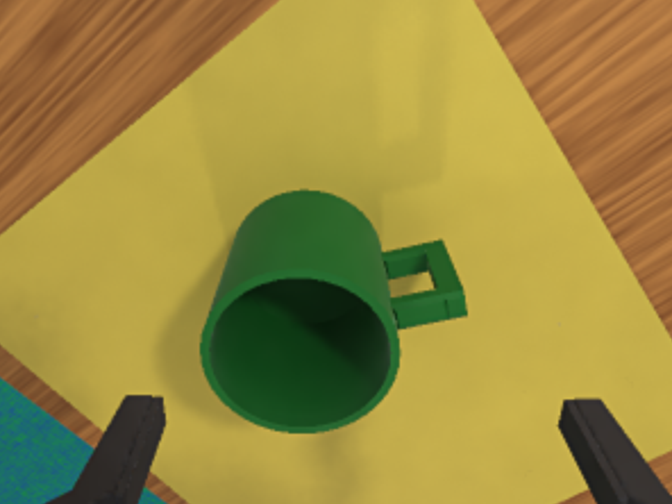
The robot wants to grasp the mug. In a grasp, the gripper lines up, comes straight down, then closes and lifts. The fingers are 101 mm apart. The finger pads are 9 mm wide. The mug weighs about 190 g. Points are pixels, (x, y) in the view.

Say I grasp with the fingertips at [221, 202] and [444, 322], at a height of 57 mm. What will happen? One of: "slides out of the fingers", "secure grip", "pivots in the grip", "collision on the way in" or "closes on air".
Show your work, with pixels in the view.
Way in: clear.
The fingers overlap it by 23 mm from their tips.
Width at the pads: 59 mm
Once gripped, the pads press on it head-on.
Weight: about 190 g
Center of mass: [317, 293], 27 mm horizontally from the middle of where it's gripped
The pads can hold that.
Answer: secure grip
